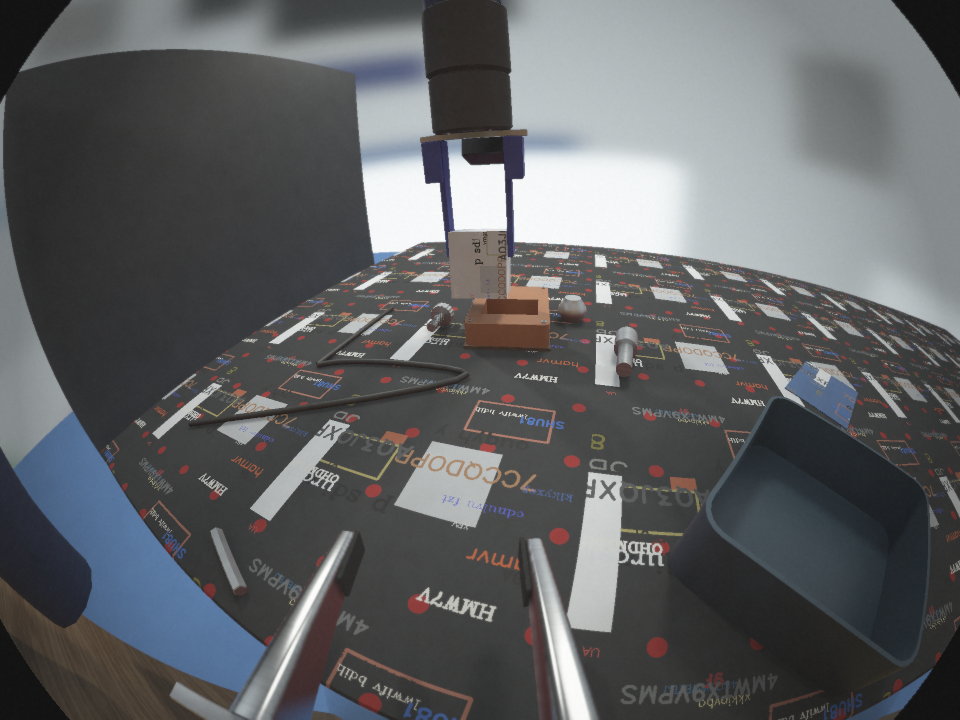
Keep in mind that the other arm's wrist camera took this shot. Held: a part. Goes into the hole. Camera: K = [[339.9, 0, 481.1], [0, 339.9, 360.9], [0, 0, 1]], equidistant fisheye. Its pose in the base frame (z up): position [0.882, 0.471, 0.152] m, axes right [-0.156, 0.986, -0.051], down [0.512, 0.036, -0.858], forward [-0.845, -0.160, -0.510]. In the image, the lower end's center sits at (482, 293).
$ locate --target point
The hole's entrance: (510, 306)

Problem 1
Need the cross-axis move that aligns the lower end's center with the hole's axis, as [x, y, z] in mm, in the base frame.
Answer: [-5.6, 27.2, 0.0]
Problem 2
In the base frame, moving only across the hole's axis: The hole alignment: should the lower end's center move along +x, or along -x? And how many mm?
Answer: Hard to tell from this view: probably between 15.0 mm -x and 3.0 mm -x. I'd look again from closer, or from another side.
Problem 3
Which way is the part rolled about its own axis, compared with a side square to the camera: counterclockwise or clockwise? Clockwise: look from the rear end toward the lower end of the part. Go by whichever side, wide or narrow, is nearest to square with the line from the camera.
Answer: Clockwise
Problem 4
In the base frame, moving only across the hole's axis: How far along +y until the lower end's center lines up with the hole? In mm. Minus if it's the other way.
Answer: 27.2
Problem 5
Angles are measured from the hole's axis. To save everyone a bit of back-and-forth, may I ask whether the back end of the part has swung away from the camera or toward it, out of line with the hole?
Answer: Away
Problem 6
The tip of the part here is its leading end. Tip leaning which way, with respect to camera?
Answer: Toward the camera.
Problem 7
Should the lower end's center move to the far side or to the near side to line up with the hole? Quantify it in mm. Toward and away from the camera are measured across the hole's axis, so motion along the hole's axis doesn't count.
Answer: Hard to tell from this view: somewhere between 0.0 mm and 12.0 mm to the far side. A closer look or another angle would help.
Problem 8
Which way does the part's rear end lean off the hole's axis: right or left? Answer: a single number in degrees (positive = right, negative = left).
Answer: 1
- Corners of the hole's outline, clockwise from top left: (486, 298), (538, 299), (538, 315), (480, 313)
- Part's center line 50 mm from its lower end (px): (480, 242)
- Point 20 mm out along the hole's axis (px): (510, 287)
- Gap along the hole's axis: 15.4 mm
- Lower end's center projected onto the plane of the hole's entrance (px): (483, 307)
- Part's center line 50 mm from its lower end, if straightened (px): (479, 243)
